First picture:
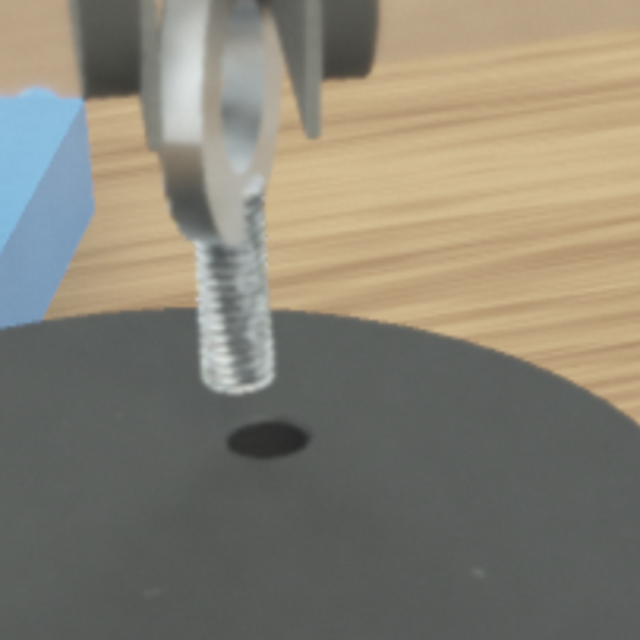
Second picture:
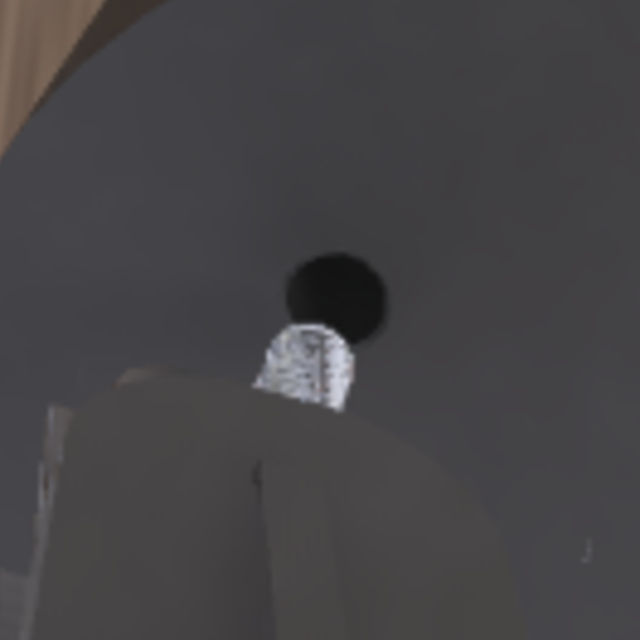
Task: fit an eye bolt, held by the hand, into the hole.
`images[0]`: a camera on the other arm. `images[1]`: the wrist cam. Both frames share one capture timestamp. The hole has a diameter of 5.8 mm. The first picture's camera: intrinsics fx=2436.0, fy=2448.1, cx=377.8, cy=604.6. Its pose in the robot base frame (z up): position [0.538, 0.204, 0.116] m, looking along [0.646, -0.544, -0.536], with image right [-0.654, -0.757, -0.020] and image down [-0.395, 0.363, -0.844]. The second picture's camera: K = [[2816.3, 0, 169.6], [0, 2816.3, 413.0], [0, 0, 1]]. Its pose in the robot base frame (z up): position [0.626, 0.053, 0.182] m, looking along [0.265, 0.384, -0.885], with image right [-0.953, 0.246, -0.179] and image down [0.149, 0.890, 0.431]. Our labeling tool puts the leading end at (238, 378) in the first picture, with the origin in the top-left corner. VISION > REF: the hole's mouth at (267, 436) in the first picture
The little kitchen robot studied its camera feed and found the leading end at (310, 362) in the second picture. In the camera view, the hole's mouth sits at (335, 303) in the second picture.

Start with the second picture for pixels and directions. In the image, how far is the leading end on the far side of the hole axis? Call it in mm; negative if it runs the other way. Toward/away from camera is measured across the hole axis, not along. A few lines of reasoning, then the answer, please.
The second picture: leading end at (310, 362), hole at (335, 303)
The first picture: leading end at (238, 378), hole at (267, 436)
Let g be the gap along the axis, d the offset away from the second picture's camera, and s the offset to the right in the second picture
s ≈ -0.3 mm
In the second picture it looks 3.6 mm out along the axis: 0.42 g + 0.91 d = 3.6
In the first picture it looks 4.1 mm out along the axis: 0.88 g - 0.07 d - 0.47 s = 4.1
Solving: g = 4.6 mm, d = 1.8 mm
So: 1.8
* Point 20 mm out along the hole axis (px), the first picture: (253, 169)
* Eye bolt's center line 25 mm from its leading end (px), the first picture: (218, 29)
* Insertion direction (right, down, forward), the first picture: [0.02, 0.84, 0.54]
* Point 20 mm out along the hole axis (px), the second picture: (285, 457)
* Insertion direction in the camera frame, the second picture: [0.18, -0.43, 0.88]
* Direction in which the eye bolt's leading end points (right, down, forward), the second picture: [0.18, -0.43, 0.88]
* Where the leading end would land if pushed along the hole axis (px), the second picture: (321, 328)
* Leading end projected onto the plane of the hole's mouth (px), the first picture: (241, 437)
